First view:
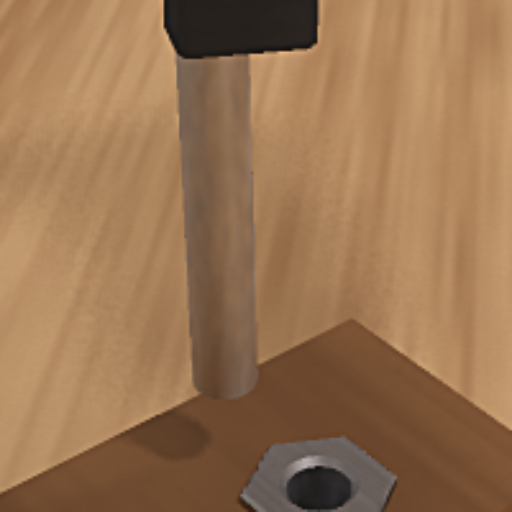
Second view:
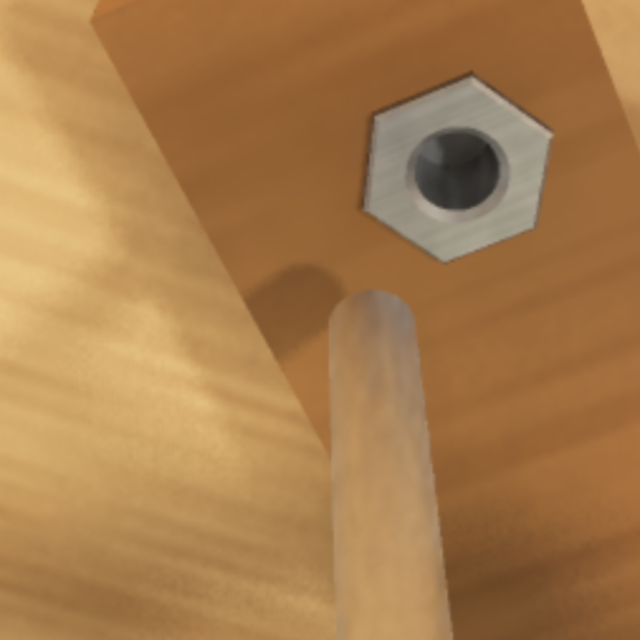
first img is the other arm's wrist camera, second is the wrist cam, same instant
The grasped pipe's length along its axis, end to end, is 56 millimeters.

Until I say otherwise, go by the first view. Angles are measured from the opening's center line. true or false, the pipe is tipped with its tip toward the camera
false

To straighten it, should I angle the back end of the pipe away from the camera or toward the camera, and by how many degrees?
Away from the camera, 2 degrees

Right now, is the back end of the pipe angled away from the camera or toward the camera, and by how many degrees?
Toward the camera, 2 degrees

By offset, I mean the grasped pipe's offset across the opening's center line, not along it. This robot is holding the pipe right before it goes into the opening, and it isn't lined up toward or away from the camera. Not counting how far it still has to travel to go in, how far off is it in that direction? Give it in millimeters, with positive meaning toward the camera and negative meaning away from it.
-5 mm

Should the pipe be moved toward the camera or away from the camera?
toward the camera

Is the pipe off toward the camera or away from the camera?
away from the camera

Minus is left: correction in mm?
10 mm
